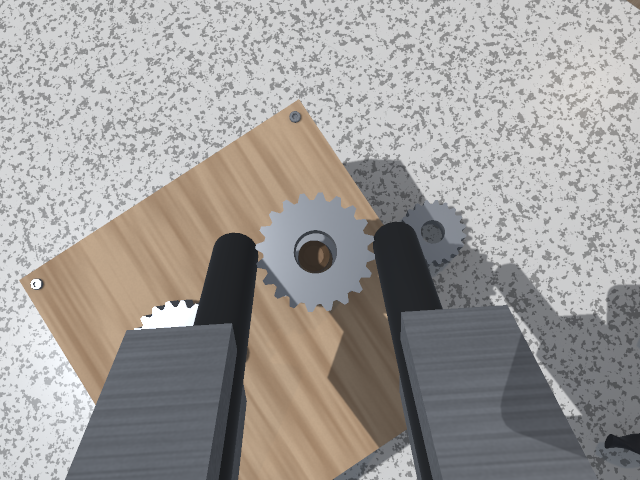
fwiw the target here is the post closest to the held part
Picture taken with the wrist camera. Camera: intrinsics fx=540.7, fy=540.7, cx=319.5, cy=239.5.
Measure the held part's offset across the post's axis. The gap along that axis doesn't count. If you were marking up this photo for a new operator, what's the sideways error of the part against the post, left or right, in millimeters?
Right, 0.7 mm

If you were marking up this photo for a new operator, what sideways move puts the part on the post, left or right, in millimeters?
Left, 0.7 mm
